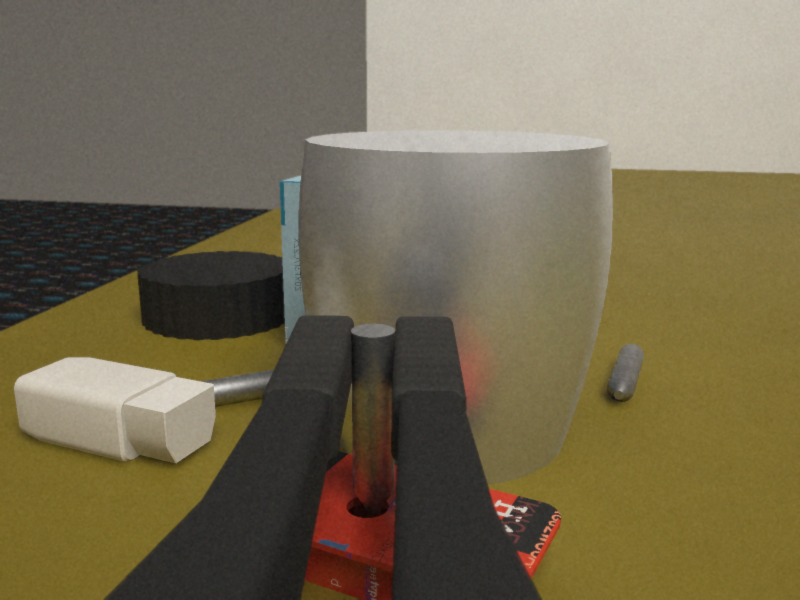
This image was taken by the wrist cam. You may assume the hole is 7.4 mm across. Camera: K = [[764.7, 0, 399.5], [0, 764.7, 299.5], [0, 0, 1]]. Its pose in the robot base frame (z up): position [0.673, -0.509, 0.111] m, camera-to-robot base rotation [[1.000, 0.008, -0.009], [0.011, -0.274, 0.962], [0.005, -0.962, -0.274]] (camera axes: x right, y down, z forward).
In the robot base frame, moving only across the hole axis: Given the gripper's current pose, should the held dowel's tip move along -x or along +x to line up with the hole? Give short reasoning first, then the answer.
Move right ≈ -1.1 mm, along [1.00, 0.05, 0.00]
Move to the far side ≈ 1.3 mm, along [-0.05, 1.00, 0.00]
x: -1.1 × 1.0 + 1.3 × -0.05 = -1.2 mm
Final answer: -x
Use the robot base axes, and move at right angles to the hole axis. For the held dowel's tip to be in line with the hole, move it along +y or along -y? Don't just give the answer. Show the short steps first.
Move right ≈ -1.1 mm, along [1.00, 0.05, 0.00]
Move to the far side ≈ 1.3 mm, along [-0.05, 1.00, 0.00]
y: -1.1 × 0.05 + 1.3 × 1.0 = 1.2 mm
Final answer: +y
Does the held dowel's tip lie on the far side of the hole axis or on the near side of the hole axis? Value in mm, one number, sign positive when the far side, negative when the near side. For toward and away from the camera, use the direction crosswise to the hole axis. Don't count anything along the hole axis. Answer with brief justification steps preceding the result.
Tip at (373, 509), hole at (367, 506)
Gap along the axis ≈ 0.1 mm
Pushed straight in, it lands at (373, 510)
Its miss has a component of 3.9 px to the near side
Scale that way ≈ 3.11 px/mm
Offset = 3.9 / 3.11 = 1.3 mm
Final answer: -1.3
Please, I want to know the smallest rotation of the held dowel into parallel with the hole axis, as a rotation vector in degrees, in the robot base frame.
[0, 0, 0]
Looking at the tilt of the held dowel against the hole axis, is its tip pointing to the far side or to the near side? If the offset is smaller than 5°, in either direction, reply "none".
none
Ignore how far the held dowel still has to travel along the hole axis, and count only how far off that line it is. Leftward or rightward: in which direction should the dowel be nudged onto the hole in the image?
Leftward
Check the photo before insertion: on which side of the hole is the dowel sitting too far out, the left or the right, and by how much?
The right, 1.1 mm
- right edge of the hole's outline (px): (388, 506)
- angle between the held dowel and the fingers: 90°
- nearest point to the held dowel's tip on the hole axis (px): (367, 505)
